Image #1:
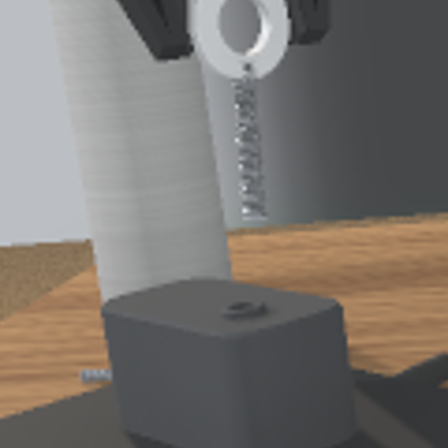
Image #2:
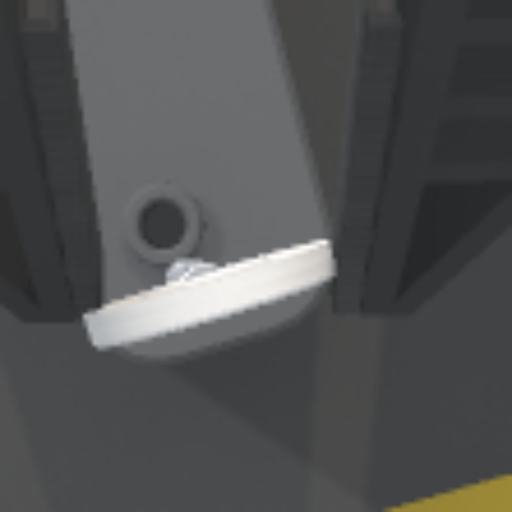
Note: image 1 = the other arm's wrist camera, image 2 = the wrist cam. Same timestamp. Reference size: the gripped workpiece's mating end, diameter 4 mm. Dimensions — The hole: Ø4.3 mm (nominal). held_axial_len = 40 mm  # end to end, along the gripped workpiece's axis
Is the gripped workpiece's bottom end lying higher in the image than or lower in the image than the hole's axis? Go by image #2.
lower

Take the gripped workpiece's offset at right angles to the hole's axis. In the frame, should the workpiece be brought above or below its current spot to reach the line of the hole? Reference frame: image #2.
Above
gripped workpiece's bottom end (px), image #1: (255, 218)
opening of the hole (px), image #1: (243, 305)
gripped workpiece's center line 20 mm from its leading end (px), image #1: (245, 93)
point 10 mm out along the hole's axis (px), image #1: (234, 247)
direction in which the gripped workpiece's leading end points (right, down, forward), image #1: [0.03, 0.97, 0.23]
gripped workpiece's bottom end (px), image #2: (188, 283)
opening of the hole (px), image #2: (162, 225)
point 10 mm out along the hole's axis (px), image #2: (159, 225)
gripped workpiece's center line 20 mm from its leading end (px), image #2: (201, 289)
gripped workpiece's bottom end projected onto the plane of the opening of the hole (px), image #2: (190, 279)
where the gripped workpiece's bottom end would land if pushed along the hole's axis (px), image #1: (267, 307)
